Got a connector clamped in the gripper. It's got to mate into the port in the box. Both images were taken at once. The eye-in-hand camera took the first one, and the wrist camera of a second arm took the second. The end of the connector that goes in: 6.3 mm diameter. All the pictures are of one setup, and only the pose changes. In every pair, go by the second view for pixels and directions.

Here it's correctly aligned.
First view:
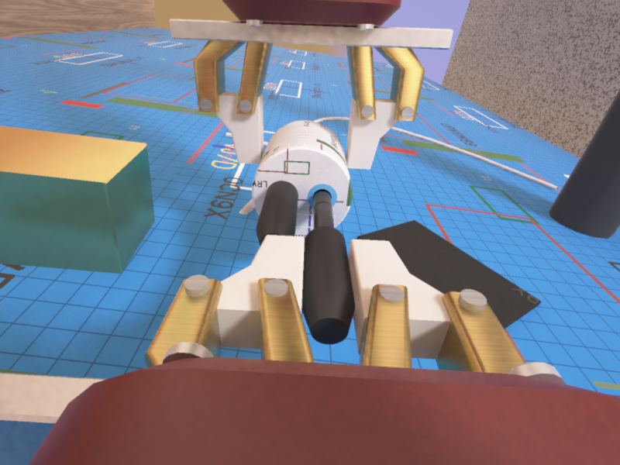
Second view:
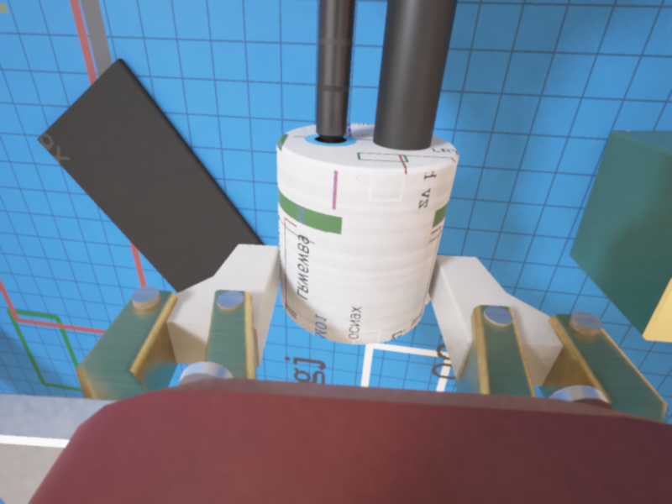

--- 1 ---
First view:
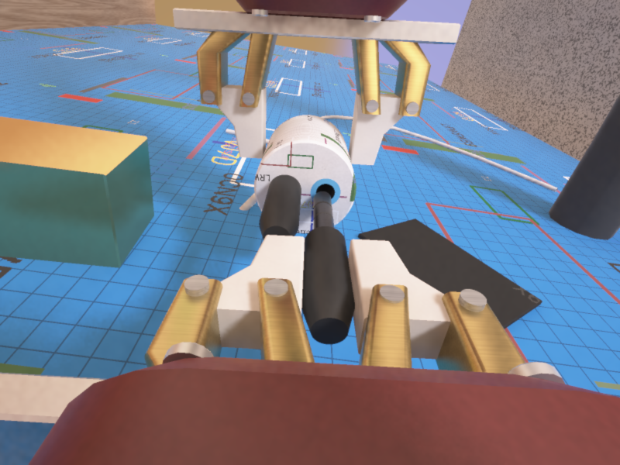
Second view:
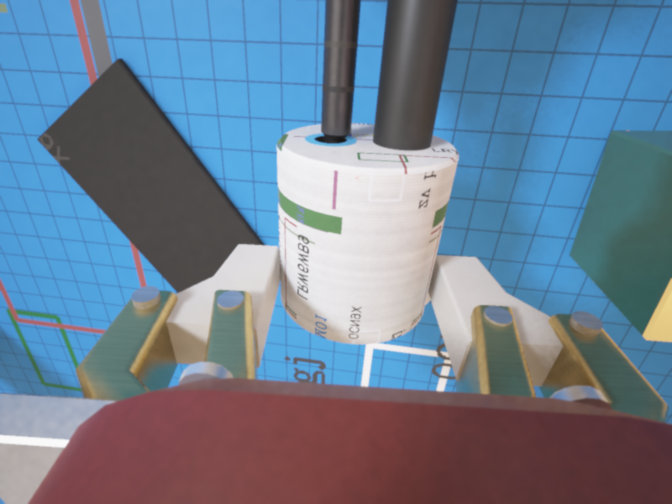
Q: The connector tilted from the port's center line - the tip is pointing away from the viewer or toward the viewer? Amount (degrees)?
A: 0°
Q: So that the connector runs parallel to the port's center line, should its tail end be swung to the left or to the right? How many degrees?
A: 0°
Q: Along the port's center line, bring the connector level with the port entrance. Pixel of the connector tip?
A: (335, 137)

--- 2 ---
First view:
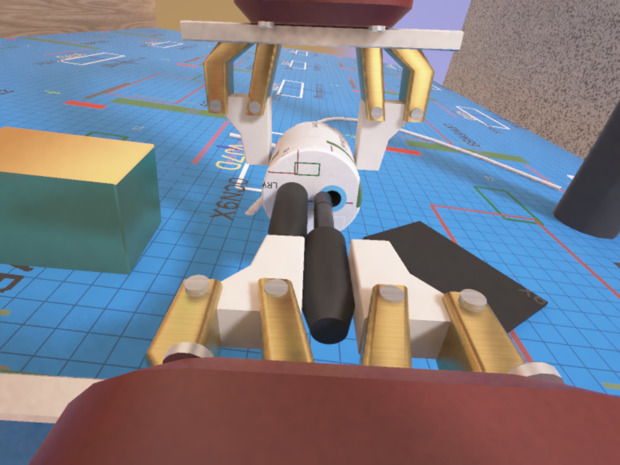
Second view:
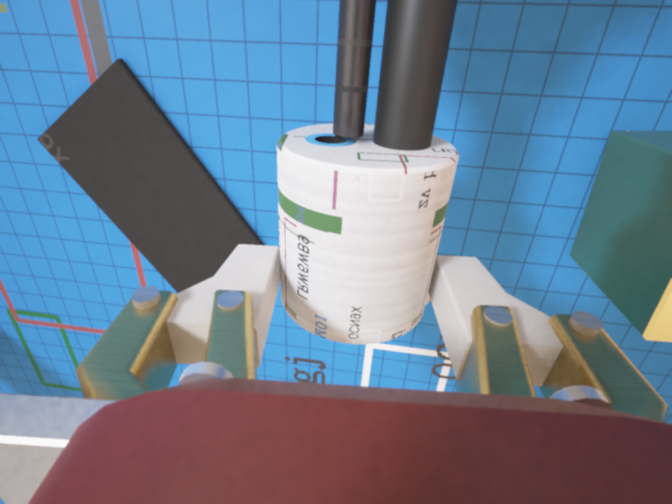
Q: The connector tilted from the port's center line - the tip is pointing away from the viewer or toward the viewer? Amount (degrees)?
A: 0°
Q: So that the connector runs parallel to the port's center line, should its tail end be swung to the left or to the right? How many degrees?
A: 0°
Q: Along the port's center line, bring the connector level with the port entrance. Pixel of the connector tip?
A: (347, 140)

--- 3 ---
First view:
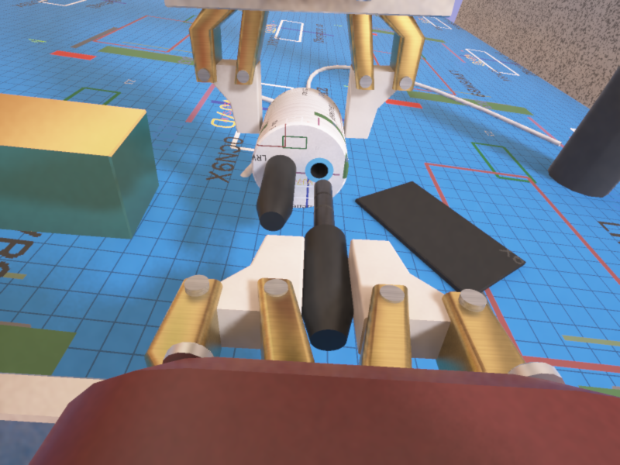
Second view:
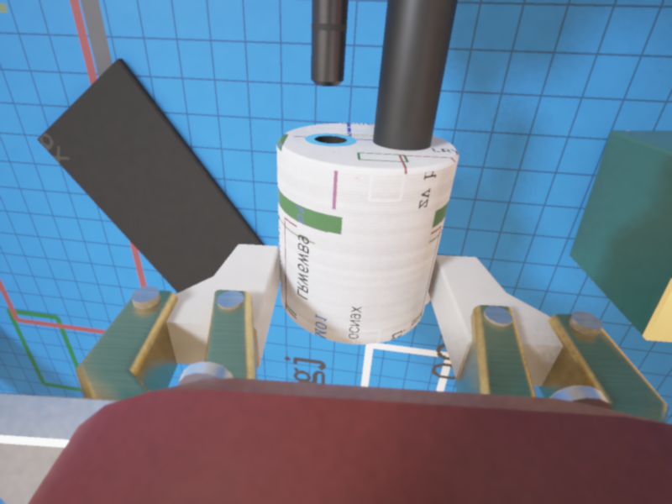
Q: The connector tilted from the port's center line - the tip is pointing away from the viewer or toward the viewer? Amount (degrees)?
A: 2° away
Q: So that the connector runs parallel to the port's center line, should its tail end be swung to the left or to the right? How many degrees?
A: 0°
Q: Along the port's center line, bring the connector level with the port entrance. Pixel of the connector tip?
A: (324, 139)
